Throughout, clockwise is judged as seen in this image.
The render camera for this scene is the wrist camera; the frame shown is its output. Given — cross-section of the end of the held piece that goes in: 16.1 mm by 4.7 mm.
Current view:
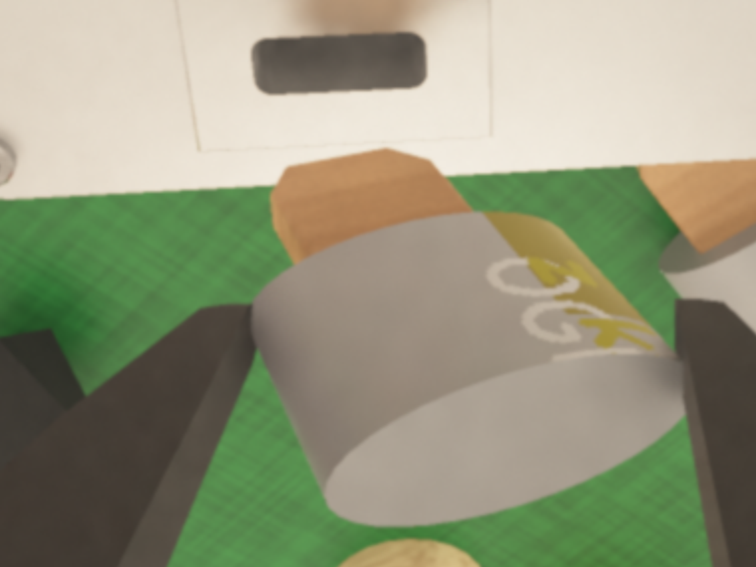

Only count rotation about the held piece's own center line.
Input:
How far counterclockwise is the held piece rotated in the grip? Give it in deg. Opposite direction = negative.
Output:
-2

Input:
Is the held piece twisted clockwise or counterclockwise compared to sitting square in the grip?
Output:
clockwise
